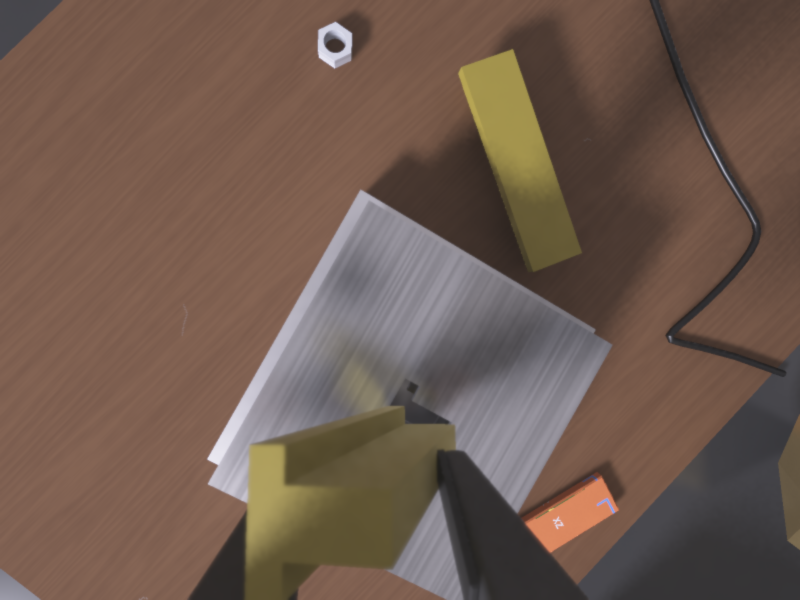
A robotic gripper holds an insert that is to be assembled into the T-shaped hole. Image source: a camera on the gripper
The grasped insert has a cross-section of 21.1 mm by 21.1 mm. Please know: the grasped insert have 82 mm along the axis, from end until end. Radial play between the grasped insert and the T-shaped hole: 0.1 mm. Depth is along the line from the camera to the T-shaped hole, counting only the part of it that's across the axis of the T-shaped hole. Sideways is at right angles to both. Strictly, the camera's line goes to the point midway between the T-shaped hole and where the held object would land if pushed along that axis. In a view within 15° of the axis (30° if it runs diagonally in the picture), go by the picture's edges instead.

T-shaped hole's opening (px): [417, 421]
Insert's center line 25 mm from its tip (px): [404, 454]
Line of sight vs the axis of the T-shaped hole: 18.7°
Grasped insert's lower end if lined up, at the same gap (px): [422, 434]
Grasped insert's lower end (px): [421, 441]
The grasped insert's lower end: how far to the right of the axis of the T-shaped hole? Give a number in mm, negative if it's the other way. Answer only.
-1.2
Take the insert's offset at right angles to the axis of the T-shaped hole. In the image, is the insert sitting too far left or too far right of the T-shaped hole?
Left
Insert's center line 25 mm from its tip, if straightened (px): [435, 474]
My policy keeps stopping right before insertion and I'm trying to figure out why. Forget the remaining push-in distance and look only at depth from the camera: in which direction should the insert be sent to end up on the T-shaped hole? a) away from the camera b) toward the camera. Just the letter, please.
b
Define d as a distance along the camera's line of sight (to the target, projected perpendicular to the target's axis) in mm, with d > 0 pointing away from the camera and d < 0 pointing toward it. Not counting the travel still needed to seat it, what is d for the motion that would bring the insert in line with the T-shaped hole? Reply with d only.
-1.7
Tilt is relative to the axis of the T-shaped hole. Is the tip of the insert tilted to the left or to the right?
The tip is tilted to the right.
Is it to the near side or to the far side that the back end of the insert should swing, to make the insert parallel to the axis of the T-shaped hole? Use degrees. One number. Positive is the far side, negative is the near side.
17.7
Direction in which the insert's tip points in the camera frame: [0.20, 0.14, 0.97]
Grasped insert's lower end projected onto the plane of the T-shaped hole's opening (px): [415, 427]
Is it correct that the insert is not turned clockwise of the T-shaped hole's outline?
Yes
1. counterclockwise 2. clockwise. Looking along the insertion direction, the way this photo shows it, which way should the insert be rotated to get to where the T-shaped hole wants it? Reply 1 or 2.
2
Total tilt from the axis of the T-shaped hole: 21.4°
